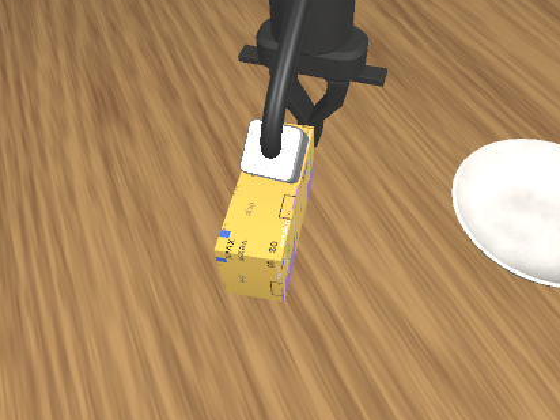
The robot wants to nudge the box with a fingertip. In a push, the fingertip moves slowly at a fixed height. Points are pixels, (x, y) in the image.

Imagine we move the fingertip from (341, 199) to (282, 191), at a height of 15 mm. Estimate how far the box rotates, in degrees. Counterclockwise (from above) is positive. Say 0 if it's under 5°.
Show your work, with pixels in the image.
In the image, it goes mostly left.
The center of mass is at (271, 207). Projected to the push's height, it's at (272, 217).
The push's line passes above the center of mass.
Pushing left, above the center of mass, turns it counterclockwise.
Answer: 34
